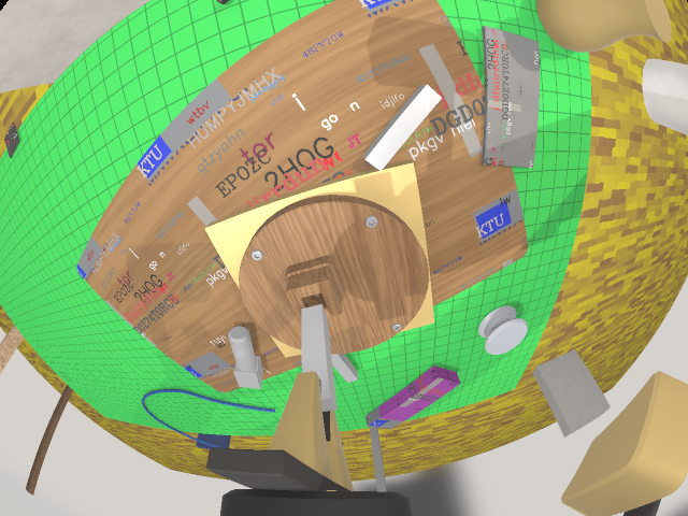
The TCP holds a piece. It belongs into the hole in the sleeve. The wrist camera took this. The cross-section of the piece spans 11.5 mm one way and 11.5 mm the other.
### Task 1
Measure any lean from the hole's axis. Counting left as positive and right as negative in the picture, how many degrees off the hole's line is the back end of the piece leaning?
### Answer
-3°

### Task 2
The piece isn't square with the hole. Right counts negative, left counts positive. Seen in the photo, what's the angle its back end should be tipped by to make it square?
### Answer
3°

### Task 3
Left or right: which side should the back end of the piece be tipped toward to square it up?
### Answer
Left
